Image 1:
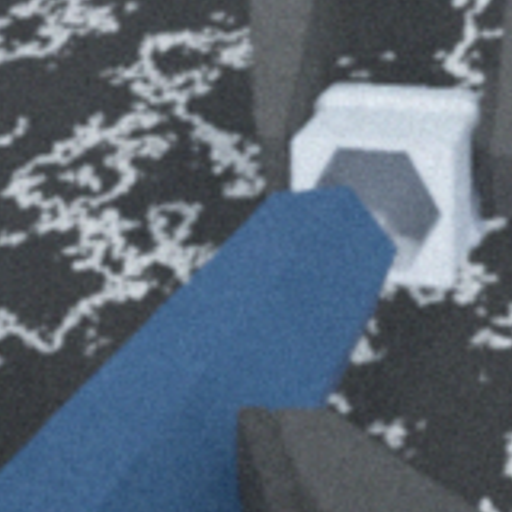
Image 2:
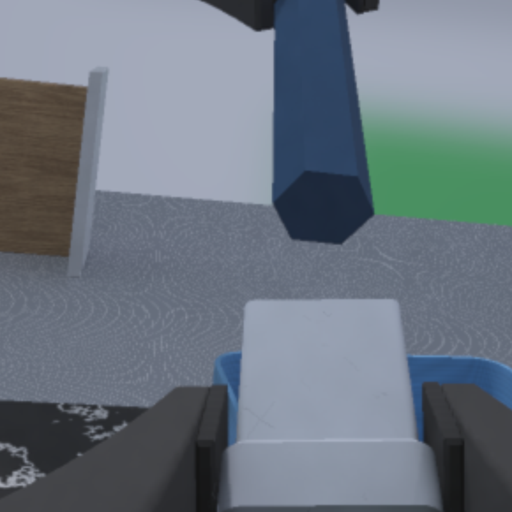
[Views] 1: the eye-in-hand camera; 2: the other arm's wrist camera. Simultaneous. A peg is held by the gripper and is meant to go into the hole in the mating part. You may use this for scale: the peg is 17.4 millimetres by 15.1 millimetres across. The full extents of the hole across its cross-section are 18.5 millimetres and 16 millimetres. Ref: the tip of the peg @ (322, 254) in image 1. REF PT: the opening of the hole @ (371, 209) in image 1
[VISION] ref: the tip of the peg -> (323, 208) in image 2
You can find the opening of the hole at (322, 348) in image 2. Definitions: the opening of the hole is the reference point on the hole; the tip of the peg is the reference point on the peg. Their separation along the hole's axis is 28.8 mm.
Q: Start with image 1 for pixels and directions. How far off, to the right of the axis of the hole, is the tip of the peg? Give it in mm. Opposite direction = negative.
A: -1
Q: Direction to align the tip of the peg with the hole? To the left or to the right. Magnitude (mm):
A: right, 1 mm
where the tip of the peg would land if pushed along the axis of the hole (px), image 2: (329, 339)
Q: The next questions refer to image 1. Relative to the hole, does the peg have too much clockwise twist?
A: No.
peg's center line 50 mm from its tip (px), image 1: (220, 398)
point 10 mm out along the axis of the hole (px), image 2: (320, 296)
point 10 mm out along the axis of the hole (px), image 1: (359, 228)
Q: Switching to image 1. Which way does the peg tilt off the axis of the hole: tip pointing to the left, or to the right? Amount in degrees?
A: left, 1 degree
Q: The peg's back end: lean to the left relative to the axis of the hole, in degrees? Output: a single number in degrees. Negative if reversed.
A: -1
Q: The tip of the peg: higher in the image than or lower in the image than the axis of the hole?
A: higher
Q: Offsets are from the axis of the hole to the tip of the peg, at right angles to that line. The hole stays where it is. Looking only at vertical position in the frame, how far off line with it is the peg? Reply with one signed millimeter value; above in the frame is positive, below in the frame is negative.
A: +2 mm
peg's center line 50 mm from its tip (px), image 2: (313, 58)
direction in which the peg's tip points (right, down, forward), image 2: [0.01, 0.52, -0.85]
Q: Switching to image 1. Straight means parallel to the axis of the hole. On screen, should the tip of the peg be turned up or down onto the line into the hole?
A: up
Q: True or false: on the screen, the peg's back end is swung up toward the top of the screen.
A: True
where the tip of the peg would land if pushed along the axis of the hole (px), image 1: (363, 195)
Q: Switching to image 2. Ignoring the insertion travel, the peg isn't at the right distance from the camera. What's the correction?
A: Move it farther from the camera.
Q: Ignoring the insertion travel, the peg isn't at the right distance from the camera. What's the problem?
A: It's too close to the camera.
